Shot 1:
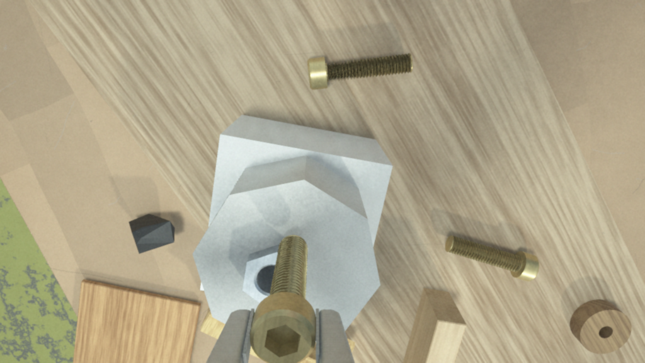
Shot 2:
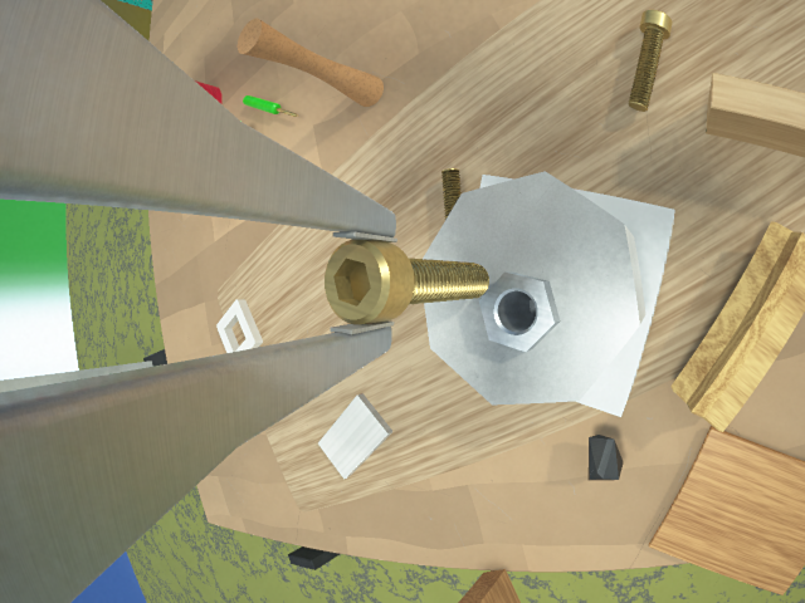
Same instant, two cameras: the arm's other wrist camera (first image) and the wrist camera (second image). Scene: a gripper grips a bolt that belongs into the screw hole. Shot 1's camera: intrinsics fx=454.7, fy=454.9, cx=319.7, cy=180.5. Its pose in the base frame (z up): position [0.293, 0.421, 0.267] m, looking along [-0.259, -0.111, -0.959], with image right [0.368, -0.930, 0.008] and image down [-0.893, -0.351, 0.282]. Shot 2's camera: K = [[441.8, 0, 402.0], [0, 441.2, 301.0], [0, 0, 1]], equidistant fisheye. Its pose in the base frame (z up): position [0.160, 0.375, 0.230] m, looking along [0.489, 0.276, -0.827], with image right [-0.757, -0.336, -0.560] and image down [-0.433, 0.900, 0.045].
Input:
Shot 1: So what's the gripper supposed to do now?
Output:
Move the bolt 6.6 mm left and 16.4 mm to the far side. Then guide it straight in.
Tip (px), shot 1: (293, 247)
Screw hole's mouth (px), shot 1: (271, 280)
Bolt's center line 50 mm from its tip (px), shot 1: (285, 317)
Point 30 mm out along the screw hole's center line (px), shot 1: (264, 322)
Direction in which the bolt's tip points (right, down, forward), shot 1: [-0.01, -0.28, 0.96]
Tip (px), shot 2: (473, 280)
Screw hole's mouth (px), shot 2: (515, 311)
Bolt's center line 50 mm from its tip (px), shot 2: (383, 281)
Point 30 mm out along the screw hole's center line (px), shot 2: (476, 319)
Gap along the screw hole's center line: 0.2 mm
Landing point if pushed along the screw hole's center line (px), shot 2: (474, 280)
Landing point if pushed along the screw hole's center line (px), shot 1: (293, 247)
